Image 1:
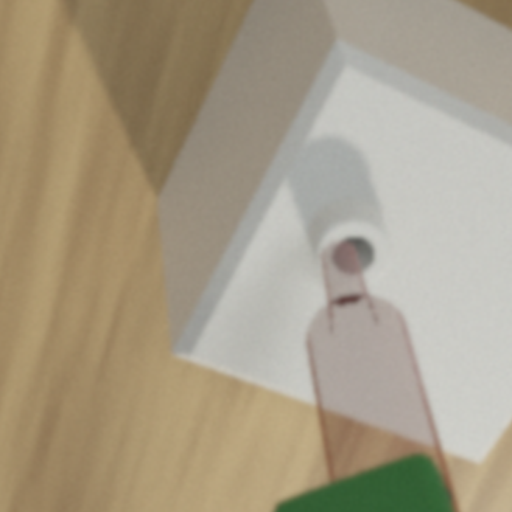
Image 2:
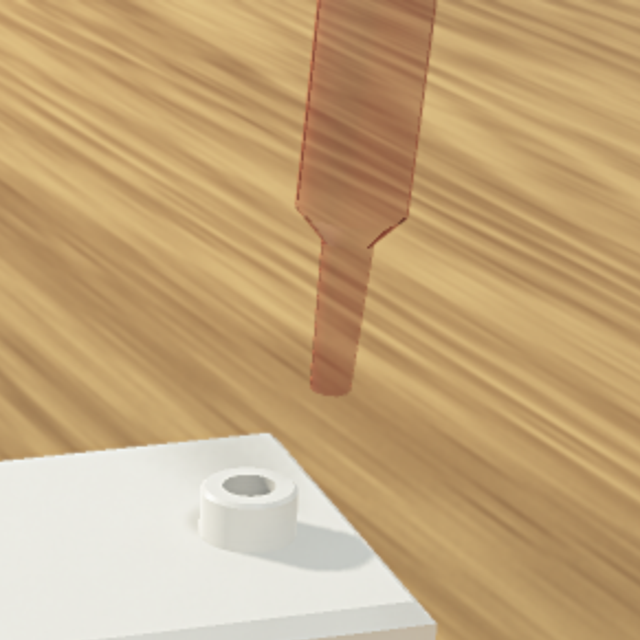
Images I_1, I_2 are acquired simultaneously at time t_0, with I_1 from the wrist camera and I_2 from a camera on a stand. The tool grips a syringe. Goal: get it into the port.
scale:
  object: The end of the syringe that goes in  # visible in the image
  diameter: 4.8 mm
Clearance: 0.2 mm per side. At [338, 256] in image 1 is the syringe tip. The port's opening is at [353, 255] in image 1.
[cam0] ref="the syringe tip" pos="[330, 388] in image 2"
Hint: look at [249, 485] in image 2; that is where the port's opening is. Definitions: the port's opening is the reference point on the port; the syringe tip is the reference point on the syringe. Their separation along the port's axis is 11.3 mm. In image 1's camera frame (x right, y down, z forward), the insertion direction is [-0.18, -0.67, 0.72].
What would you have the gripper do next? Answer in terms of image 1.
Tilt the syringe's back end 4° away from the viewer, pivoting on its tip. Move the syringe 1.7 mm to the right and 7.4 mm away from the viewer. Then push it straight in.
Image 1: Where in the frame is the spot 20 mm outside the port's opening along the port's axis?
[380, 351]
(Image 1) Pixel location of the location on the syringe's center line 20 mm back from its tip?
[360, 351]
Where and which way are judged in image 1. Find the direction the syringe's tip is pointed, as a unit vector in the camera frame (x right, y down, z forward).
[-0.15, -0.63, 0.76]
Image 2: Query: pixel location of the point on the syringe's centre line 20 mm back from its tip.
[354, 186]
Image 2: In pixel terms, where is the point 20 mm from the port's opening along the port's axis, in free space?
[255, 292]
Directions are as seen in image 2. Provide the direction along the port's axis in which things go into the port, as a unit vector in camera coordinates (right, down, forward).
[0.02, 0.89, 0.45]
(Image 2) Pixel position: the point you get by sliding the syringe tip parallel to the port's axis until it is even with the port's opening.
[324, 496]
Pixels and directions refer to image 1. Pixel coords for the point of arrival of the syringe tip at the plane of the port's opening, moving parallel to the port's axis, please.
[324, 205]
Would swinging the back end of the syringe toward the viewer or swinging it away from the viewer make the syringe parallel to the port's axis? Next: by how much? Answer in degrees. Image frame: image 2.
1° away
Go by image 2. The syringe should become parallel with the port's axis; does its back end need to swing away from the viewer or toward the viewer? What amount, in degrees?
1° away
